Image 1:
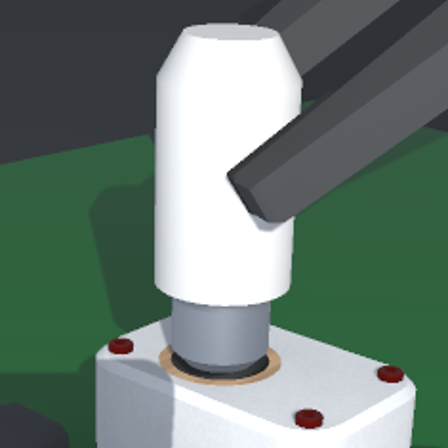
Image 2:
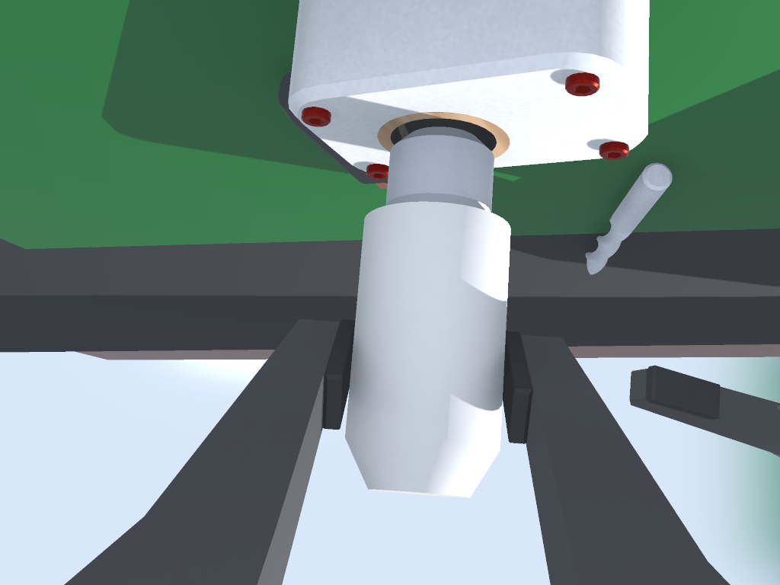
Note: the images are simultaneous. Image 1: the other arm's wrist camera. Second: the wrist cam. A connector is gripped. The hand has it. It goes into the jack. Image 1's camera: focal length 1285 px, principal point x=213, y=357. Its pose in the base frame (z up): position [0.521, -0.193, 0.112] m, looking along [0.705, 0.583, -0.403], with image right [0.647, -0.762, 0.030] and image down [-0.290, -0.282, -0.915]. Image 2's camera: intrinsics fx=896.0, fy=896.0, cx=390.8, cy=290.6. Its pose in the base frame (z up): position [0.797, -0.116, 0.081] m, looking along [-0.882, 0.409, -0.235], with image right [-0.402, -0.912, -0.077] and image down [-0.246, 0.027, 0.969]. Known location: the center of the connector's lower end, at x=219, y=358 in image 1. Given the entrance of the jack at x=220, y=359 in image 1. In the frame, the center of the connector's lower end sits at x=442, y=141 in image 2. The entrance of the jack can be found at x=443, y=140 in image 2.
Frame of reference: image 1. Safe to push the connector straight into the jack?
Yes. It's lined up and straight, so slide it straight in.
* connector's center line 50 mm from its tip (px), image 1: x=229, y=59
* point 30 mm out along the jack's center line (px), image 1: x=226, y=187
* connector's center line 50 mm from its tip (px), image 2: x=420, y=464
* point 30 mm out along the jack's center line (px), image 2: x=430, y=327
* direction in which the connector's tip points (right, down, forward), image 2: [0.08, -0.97, 0.24]
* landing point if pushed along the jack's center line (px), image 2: x=443, y=140
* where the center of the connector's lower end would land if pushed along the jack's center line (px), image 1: x=219, y=359
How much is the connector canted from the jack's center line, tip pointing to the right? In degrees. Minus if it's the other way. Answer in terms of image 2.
0
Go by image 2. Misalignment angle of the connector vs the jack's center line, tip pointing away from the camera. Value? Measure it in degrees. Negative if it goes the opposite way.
0
